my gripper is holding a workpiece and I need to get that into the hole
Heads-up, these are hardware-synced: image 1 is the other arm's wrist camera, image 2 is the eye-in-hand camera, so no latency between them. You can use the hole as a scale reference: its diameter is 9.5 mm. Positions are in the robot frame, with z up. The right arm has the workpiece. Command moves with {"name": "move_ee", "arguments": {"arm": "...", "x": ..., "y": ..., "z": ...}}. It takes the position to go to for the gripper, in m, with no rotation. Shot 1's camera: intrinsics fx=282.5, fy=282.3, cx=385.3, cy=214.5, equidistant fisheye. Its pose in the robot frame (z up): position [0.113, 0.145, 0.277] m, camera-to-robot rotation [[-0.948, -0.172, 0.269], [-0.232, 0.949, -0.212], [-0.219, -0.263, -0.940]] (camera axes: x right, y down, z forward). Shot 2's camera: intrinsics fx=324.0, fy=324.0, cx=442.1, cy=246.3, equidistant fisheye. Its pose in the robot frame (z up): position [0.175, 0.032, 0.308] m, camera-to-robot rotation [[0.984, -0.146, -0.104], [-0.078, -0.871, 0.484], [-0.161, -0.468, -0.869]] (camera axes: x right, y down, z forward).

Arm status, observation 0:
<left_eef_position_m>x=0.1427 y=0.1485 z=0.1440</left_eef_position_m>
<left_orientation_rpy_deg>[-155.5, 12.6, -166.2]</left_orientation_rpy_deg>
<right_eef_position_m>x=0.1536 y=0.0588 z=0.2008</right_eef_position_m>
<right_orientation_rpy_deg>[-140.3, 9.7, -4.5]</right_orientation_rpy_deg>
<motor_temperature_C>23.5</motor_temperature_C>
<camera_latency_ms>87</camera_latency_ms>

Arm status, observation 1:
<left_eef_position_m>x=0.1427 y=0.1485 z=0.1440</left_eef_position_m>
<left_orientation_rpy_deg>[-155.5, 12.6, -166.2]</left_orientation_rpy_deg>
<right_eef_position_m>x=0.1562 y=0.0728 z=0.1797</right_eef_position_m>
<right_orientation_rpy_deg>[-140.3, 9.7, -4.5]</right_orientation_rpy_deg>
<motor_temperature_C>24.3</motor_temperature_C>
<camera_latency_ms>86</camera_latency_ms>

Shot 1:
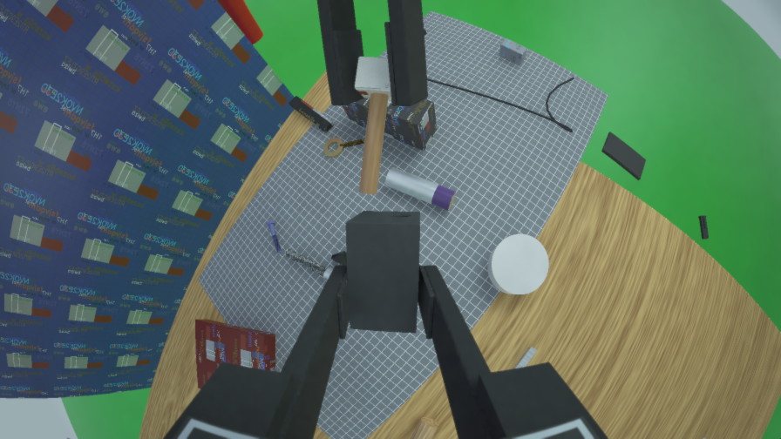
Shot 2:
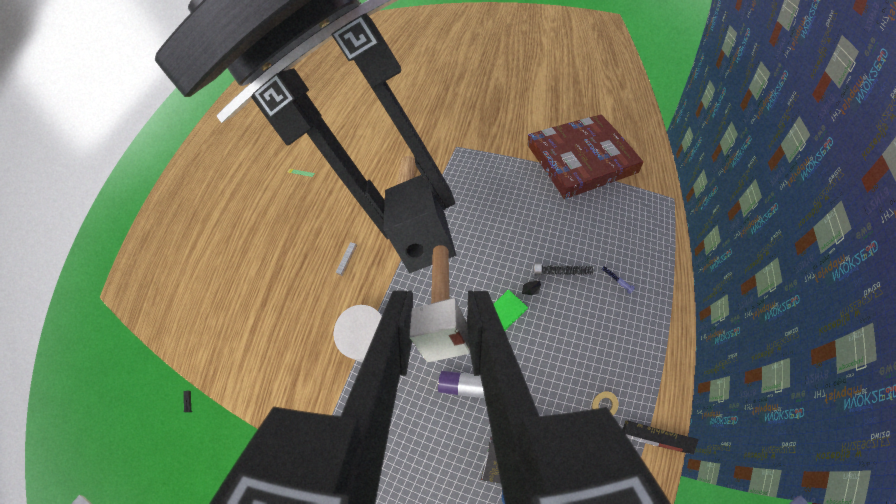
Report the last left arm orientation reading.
[-155.5, 12.6, -166.2]
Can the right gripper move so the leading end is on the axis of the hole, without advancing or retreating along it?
{"name": "move_ee", "arguments": {"arm": "right", "x": 0.1428, "y": 0.0696, "z": 0.1767}}
